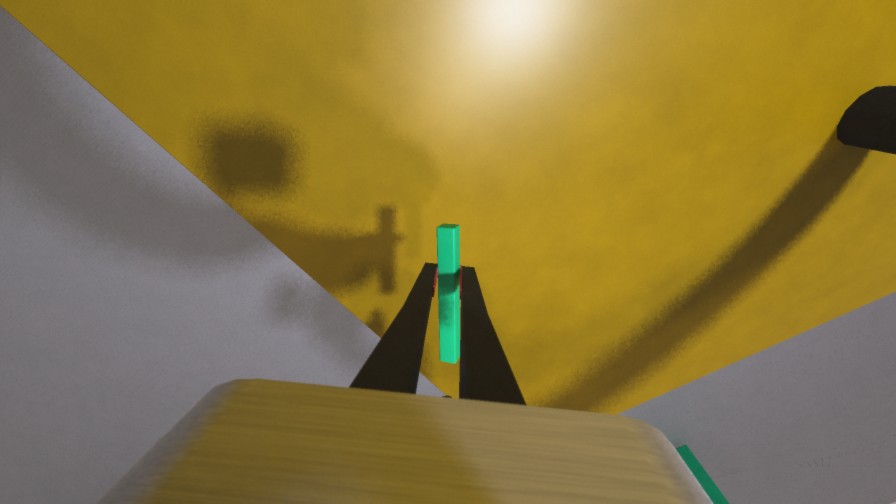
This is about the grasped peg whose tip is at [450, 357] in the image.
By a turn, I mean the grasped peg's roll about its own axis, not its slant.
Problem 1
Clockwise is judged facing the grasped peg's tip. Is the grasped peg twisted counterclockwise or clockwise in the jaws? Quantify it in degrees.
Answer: Counterclockwise, 17 degrees
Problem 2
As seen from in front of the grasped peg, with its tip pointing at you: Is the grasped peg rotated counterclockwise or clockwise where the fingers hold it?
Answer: Counterclockwise
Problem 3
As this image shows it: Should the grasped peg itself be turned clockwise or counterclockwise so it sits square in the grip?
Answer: Counterclockwise
